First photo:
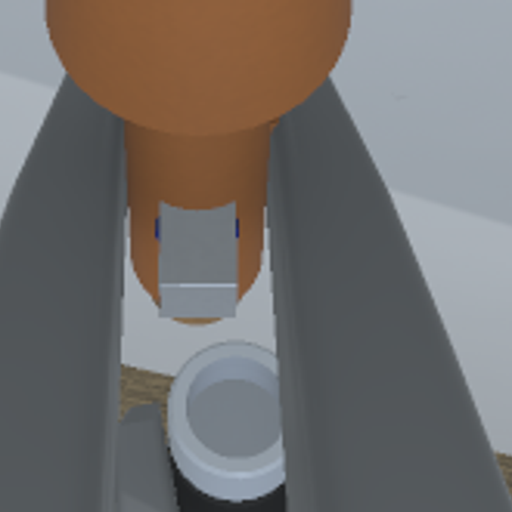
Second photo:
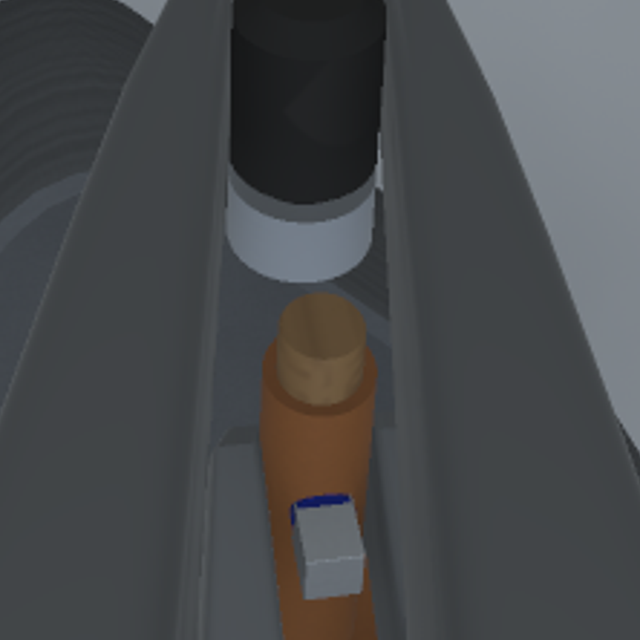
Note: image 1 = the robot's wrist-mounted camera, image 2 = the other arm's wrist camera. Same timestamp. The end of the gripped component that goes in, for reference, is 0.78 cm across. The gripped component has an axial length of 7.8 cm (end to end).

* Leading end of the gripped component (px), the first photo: x=196, y=280
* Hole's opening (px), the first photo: x=236, y=406
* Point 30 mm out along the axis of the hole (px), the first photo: x=246, y=267
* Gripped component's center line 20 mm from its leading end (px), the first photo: x=197, y=161
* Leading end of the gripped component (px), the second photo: x=322, y=325
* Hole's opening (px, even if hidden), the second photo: x=299, y=232
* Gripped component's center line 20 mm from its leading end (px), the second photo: x=312, y=475
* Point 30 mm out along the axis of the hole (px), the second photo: x=286, y=487
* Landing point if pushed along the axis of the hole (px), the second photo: x=330, y=188
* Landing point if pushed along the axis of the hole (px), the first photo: x=195, y=351
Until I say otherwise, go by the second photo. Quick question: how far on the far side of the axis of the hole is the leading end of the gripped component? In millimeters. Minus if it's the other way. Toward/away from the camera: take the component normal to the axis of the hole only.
5.4
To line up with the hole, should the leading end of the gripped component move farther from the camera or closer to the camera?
Closer
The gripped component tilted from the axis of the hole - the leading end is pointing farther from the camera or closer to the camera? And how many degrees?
2.3 degrees closer
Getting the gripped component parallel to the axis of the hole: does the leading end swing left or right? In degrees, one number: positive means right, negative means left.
-0.3
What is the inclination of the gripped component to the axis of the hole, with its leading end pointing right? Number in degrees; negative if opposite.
0.3
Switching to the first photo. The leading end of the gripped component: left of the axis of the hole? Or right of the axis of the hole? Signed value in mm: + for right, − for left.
-3.8
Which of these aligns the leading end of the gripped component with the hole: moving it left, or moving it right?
Right
